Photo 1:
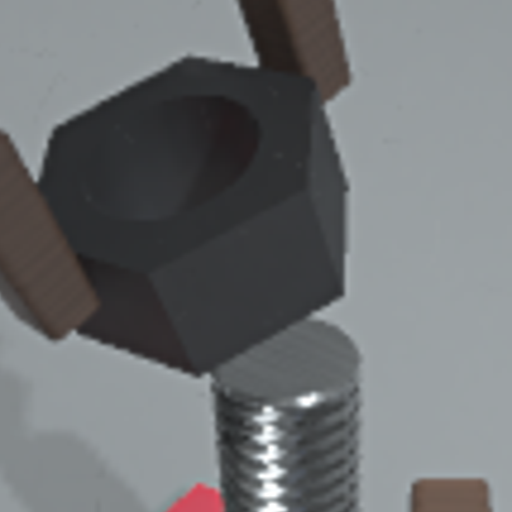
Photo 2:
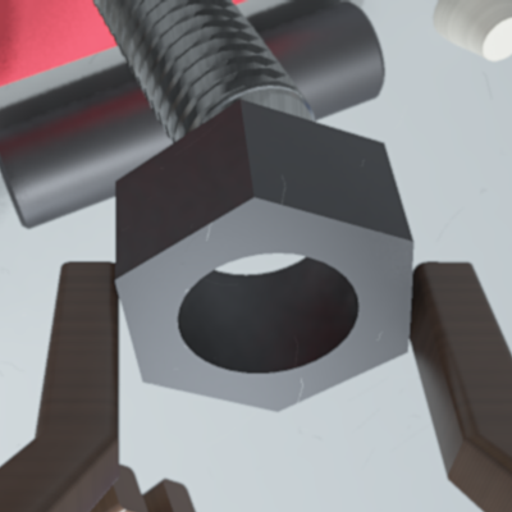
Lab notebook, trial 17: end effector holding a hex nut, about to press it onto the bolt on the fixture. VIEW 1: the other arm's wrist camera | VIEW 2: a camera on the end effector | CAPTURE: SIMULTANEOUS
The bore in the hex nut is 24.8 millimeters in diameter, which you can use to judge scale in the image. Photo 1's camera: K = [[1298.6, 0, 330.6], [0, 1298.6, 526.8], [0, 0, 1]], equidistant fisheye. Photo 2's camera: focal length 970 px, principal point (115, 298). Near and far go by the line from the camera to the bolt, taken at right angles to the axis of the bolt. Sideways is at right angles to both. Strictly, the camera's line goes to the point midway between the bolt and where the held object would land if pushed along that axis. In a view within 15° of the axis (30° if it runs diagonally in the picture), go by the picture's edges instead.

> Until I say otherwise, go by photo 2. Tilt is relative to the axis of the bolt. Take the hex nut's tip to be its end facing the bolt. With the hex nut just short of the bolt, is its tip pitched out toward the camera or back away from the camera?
Back away from the camera
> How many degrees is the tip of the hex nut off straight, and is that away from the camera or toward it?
9°, away from the camera
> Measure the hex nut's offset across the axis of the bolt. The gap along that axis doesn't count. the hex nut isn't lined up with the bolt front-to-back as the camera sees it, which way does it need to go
back, away from the camera
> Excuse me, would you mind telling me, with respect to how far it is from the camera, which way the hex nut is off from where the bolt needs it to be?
Too near the camera
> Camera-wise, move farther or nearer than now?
Farther
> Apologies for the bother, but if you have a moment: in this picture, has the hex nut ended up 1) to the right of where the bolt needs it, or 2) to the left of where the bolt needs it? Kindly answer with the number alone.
2
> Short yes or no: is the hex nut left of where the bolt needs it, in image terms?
Yes
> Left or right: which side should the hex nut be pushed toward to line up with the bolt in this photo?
right
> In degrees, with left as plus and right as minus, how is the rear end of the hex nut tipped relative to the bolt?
+15°
